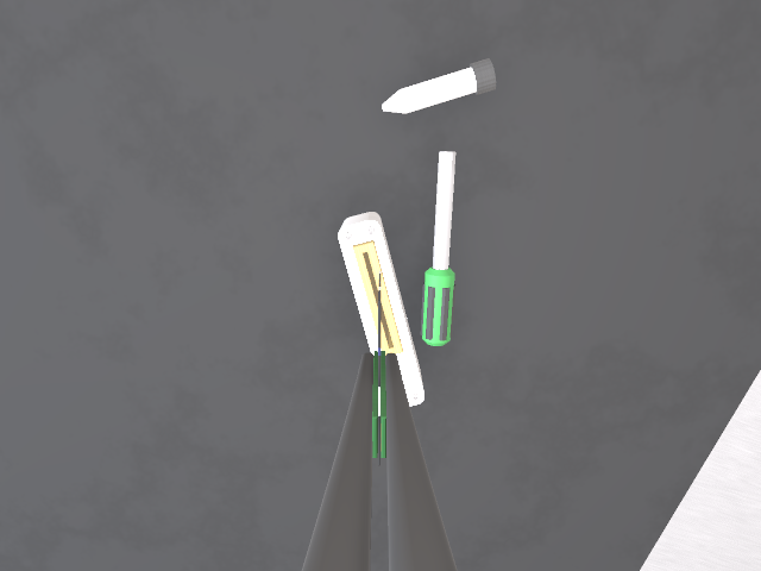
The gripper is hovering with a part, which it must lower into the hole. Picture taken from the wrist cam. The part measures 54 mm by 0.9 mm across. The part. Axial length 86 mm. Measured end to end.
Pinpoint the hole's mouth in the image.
(378, 301)

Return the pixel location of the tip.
(380, 327)

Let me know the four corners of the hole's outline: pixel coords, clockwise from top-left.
(362, 253), (367, 251), (393, 347), (389, 348)

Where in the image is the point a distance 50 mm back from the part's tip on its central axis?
(379, 355)

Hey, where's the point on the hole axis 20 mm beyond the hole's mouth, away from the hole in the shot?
(378, 312)

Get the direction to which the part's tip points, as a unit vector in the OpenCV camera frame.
[0.01, -0.16, 0.99]

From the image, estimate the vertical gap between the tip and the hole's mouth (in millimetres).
36.7 mm

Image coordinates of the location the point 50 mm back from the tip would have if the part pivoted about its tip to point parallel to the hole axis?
(380, 370)

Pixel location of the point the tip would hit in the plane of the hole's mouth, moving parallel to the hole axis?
(380, 305)

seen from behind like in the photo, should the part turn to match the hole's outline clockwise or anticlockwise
anticlockwise

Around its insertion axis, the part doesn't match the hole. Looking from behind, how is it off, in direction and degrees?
Clockwise by 15°

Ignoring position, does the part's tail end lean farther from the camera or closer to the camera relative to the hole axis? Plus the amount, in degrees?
closer, 7 deg

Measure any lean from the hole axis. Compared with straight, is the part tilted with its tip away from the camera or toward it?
It's tilted with its tip away from the camera.

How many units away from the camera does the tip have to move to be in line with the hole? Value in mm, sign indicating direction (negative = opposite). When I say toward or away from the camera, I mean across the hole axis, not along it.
-2.2

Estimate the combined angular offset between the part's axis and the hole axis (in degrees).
7 deg
